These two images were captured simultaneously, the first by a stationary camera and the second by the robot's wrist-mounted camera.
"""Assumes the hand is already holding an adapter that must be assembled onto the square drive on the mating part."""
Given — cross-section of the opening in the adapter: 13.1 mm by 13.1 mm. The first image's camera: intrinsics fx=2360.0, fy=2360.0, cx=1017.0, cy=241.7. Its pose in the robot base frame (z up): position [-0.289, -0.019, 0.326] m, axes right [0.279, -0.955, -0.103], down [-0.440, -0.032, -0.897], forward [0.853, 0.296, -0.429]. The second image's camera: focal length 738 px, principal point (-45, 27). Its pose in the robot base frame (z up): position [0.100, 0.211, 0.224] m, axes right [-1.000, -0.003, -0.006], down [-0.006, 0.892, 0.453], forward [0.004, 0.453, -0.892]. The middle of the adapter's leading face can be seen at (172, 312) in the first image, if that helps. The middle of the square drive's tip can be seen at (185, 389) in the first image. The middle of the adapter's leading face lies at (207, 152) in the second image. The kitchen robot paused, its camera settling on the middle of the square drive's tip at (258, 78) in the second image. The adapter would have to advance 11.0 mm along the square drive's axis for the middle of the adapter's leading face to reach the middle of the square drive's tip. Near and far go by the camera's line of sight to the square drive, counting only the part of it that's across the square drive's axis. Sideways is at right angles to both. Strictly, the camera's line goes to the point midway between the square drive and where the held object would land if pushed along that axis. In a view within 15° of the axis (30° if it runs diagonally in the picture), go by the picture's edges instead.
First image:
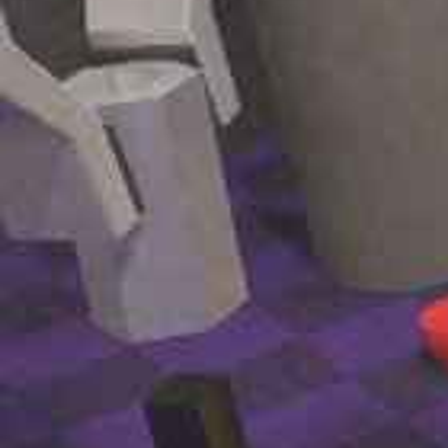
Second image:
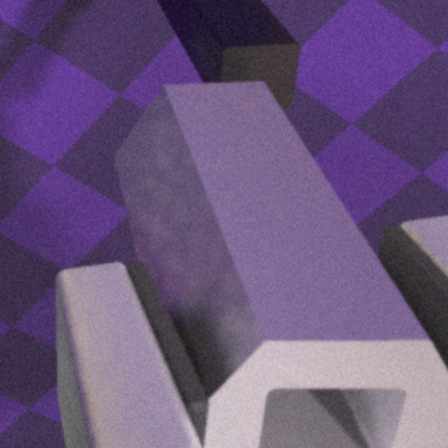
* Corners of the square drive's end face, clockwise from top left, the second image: (223, 48), (301, 43), (291, 107), (217, 112)
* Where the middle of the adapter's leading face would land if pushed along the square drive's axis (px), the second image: (188, 113)
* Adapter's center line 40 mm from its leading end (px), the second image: (296, 360)
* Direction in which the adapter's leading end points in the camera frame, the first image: [0.06, 0.92, 0.39]
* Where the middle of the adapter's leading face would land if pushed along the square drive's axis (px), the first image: (186, 361)
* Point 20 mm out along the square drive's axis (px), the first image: (159, 299)
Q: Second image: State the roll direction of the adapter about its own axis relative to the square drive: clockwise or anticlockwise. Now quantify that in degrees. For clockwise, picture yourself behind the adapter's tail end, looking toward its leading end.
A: 0°
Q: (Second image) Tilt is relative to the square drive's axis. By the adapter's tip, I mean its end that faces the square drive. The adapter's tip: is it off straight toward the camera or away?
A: Away, by 3°.
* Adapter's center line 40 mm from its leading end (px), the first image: (130, 125)
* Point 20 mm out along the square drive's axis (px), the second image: (308, 149)
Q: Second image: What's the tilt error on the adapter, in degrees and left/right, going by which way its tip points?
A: 2° right
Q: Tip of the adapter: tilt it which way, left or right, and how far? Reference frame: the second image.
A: 2° to the left
